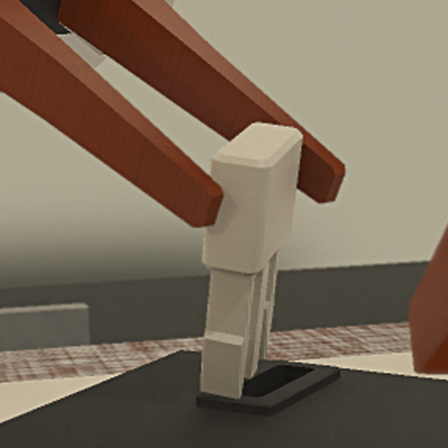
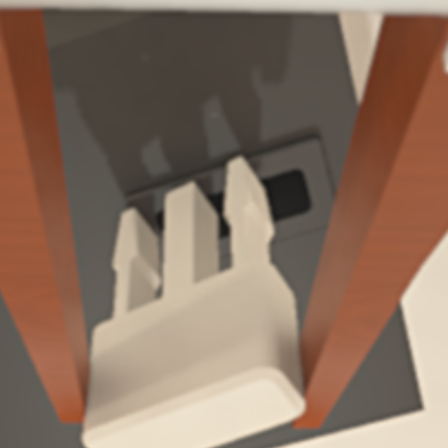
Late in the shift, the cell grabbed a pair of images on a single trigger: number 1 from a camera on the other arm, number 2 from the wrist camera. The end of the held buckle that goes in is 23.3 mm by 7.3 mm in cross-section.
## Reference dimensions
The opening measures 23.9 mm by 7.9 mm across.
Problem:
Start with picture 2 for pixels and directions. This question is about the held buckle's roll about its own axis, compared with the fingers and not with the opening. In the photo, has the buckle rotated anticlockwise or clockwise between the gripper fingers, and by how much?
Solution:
It has rotated 32° anticlockwise between the fingers.

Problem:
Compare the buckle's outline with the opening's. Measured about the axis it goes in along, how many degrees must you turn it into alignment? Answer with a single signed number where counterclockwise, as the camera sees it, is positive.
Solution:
-13 degrees

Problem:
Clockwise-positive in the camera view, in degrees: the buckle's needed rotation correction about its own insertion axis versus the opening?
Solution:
13°

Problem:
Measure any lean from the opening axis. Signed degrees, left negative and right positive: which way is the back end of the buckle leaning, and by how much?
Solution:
-5°

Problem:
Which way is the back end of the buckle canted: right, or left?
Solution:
It's canted left.

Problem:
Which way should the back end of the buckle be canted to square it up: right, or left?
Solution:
It should be canted right.

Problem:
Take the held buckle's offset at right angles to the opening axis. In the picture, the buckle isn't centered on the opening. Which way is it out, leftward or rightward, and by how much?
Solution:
Leftward, 6.1 mm

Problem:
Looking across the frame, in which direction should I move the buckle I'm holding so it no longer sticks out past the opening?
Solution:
To the right.

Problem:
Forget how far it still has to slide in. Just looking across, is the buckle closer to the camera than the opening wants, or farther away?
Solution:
closer

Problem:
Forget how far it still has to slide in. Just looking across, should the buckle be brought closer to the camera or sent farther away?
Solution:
farther away

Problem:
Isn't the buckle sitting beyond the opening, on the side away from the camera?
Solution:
No

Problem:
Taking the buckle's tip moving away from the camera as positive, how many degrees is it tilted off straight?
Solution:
-12°

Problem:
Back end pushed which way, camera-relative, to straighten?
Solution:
Toward the camera.

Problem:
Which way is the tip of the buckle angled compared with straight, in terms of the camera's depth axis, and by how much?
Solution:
Toward the camera, 12°
